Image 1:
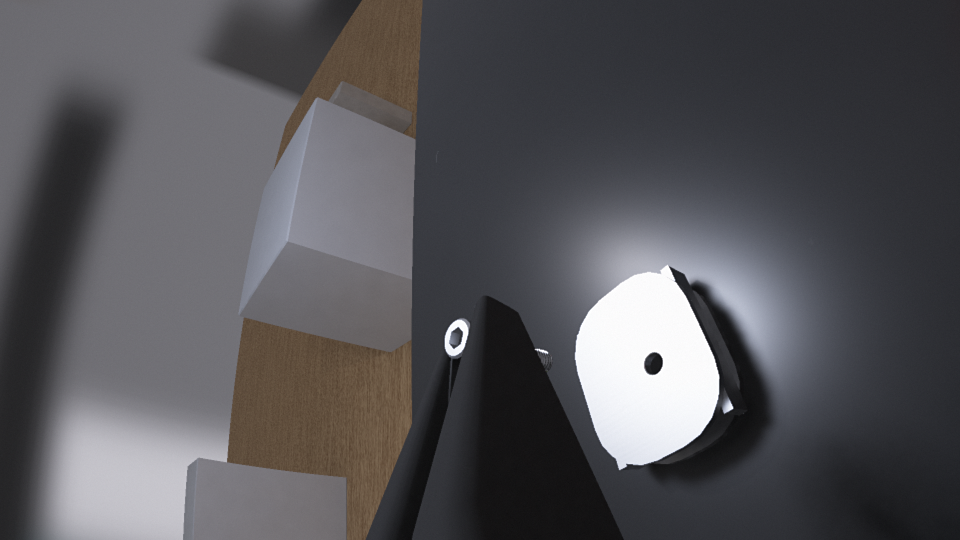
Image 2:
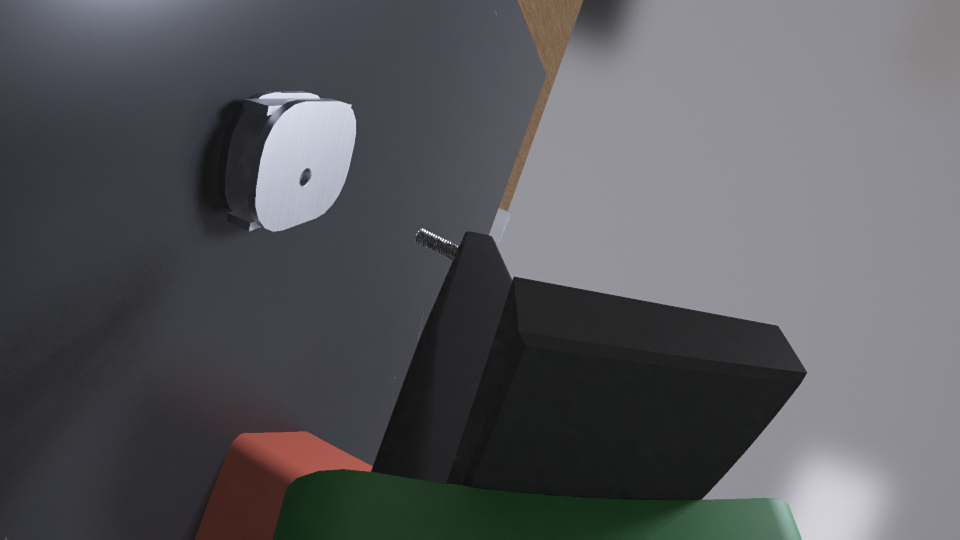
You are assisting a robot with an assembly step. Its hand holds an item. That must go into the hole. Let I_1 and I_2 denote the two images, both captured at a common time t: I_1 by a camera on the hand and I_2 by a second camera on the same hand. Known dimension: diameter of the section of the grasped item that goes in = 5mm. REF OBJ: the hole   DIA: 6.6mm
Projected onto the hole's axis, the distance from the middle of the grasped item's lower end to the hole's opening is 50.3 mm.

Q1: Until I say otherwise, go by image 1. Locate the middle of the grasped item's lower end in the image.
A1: [544, 362]
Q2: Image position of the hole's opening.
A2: [653, 363]
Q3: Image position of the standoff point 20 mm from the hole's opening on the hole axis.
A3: [612, 353]
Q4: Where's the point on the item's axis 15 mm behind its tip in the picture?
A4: [494, 348]
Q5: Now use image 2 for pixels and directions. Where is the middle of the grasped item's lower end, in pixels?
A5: [418, 235]
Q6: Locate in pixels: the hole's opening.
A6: [305, 177]
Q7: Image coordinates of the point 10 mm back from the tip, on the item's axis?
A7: [447, 249]
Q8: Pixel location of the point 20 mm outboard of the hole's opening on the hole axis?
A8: [351, 194]
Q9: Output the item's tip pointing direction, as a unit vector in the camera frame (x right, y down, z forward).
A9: [-0.89, -0.43, 0.15]
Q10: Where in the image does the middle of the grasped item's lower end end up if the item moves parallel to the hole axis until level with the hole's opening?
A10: [289, 185]
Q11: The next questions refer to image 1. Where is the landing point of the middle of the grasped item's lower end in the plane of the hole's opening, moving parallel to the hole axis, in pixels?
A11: [667, 387]
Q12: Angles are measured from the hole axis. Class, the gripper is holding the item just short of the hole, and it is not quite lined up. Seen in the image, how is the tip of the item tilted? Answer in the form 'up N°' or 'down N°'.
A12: down 2°
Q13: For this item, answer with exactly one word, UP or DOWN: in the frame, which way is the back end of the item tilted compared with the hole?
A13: UP
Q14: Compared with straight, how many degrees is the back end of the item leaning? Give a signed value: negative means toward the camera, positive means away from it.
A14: -4°
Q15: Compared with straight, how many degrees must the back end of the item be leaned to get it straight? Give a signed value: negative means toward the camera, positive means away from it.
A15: +4°
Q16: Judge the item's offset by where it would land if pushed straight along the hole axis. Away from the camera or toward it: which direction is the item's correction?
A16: Away from the camera.
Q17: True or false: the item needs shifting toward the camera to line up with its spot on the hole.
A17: False
